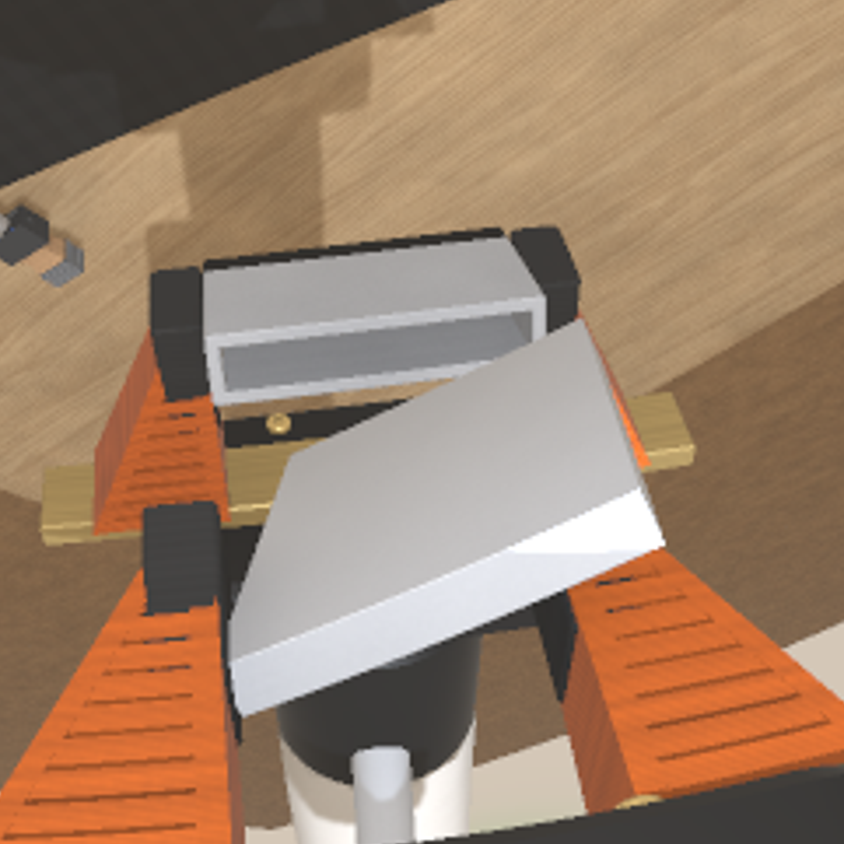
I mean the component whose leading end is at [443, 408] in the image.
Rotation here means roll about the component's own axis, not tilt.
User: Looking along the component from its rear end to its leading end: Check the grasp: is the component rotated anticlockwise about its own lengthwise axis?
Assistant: yes
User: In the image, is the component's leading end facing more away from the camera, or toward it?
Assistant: away
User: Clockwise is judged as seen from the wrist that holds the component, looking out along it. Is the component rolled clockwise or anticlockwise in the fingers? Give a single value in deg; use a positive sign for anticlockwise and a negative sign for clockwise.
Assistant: 22
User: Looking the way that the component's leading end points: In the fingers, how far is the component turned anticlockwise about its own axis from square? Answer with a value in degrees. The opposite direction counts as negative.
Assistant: 22
